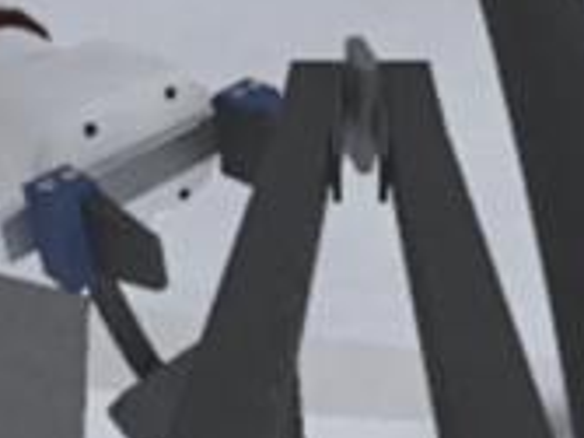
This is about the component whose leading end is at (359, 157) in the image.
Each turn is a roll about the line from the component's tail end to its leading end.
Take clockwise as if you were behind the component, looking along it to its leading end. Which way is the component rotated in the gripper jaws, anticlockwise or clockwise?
anticlockwise
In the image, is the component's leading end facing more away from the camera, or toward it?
away
